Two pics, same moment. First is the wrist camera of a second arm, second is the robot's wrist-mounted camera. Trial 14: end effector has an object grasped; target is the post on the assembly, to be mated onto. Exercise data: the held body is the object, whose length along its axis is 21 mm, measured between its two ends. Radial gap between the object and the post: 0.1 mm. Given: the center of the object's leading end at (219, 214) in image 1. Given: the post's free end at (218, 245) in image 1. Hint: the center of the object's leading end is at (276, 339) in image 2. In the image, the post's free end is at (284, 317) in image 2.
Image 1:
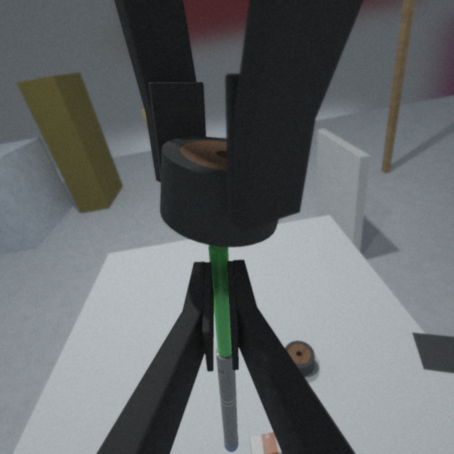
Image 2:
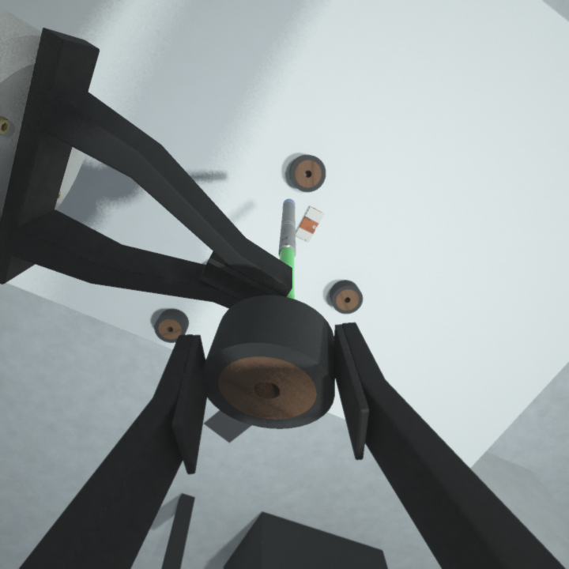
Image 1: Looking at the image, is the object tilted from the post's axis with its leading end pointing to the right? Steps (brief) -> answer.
Leading end at (219, 214)
10 mm back along its center line: (223, 188)
If it were straight, that would be at (217, 188)
The difference has a component of 5.7 px to the right
At about 3.06 px/mm, that's 5.7 / 3.06 = 1.9 mm
Its back end leans asin(1.9 / 10) = 11° that way, so its leading end points to the left
Final answer: no

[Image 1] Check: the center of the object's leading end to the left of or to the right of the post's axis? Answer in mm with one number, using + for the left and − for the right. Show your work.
Leading end at (219, 214), post at (218, 245)
Gap along the axis ≈ 14.6 mm
Pushed straight on, it lands at (221, 249)
Its miss has a component of 2.8 px to the right
Scale that way ≈ 2.66 px/mm
Offset = 2.8 / 2.66 = 1.1 mm
Final answer: -1.1

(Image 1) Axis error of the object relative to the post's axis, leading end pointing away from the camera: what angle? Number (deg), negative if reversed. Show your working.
If it were straight, the object would be seen about 61° from end-on
It's seen about 62° from end-on
Its back end leans 62 - 61 = 1° further from the camera, so its leading end points nearer to the camera
Final answer: -1

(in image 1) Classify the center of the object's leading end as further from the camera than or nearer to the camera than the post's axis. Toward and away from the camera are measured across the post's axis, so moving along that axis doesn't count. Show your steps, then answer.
Image 1: leading end at (219, 214), post at (218, 245)
Image 2: leading end at (276, 339), post at (284, 317)
Let g be the gap along the axis, d the offset away from image 1's camera, and s the offset to the right in image 1
s ≈ 1.1 mm
In image 1 it looks 10.5 mm out along the axis: 0.82 g + 0.58 d = 10.5
In image 2 it looks -2.6 mm across the axis (right is positive): 0.89 d - 0.45 s = -2.6
Solving: g = 14.5 mm, d = -2.4 mm
Final answer: nearer

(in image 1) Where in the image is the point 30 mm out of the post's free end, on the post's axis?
(213, 169)

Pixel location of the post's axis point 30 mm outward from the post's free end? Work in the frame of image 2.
(282, 370)

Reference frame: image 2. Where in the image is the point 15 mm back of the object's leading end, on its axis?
(269, 374)

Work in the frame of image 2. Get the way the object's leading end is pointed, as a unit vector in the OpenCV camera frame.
[0.11, -0.59, 0.80]

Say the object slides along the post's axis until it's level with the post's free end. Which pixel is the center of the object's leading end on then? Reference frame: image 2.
(277, 316)
